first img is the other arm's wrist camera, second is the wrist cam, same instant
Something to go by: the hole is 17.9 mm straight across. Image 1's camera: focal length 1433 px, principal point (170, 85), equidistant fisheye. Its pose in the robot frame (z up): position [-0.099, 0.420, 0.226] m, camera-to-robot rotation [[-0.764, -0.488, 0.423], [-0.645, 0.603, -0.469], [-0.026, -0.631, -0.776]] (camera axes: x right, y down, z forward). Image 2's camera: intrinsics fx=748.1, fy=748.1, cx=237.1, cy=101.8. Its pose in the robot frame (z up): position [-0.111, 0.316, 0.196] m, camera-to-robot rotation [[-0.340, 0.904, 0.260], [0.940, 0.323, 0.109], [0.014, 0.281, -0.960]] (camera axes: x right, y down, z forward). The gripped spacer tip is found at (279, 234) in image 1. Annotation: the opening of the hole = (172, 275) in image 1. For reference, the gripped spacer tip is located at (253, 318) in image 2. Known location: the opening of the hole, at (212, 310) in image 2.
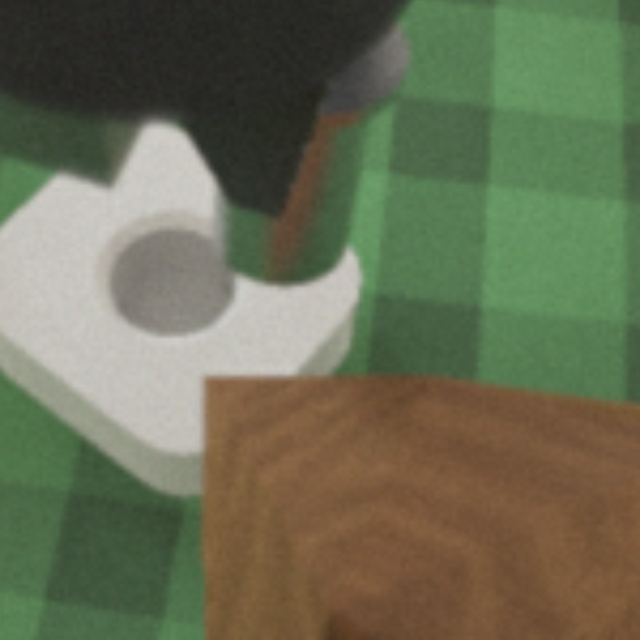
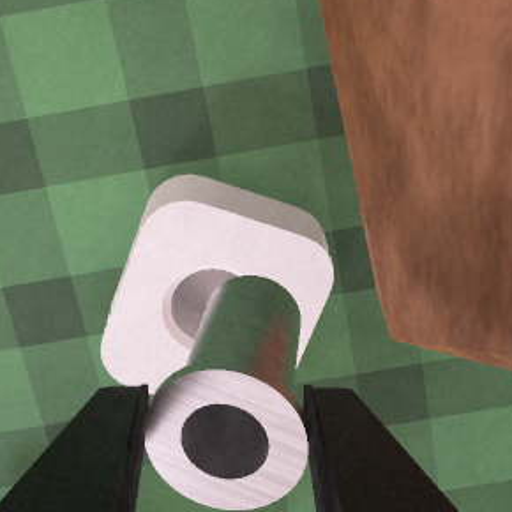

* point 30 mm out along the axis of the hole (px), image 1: (166, 145)
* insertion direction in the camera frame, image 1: [0.03, 0.63, 0.78]
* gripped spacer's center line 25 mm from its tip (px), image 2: (229, 419)
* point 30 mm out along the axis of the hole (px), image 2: (209, 406)
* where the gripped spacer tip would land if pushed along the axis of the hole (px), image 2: (248, 237)
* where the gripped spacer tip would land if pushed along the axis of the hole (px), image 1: (271, 354)

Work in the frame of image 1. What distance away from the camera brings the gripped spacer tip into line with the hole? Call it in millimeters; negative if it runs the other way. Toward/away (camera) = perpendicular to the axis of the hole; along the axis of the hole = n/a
+12.5

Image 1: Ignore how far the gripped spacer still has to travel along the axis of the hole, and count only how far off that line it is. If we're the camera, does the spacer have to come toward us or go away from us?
away from us

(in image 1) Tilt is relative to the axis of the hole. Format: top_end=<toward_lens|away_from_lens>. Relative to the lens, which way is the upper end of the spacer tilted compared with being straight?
top_end=away_from_lens

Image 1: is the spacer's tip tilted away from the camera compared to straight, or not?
no

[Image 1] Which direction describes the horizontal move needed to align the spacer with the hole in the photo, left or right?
Left

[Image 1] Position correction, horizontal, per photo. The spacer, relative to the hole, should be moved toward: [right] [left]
Left

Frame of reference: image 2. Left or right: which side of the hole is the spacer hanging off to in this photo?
right

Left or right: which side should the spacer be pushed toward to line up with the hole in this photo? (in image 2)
left
